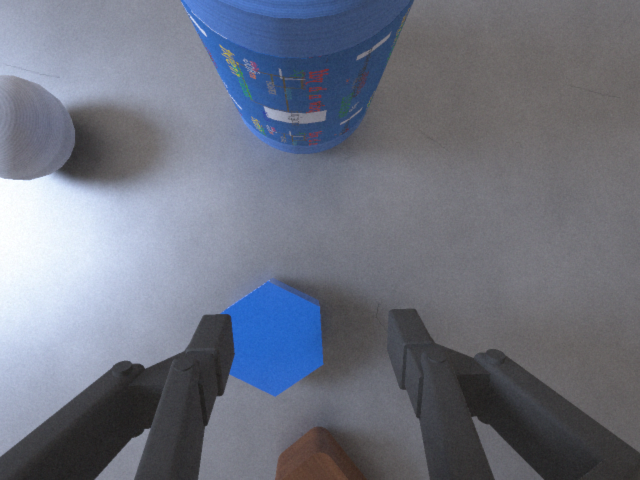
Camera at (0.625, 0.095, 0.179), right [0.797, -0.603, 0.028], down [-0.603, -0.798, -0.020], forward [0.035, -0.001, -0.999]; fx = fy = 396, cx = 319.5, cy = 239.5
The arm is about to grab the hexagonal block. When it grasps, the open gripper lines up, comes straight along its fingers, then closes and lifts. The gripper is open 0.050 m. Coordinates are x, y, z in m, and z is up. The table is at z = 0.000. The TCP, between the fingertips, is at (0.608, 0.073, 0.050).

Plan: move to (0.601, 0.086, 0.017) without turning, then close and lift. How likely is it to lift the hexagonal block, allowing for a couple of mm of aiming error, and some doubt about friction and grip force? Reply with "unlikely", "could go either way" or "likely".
likely

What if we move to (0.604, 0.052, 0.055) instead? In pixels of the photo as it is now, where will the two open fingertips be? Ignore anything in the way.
(256, 400) and (417, 394)

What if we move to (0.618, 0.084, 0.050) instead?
(235, 287) and (389, 283)

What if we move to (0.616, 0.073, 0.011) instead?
(265, 304) and (382, 300)
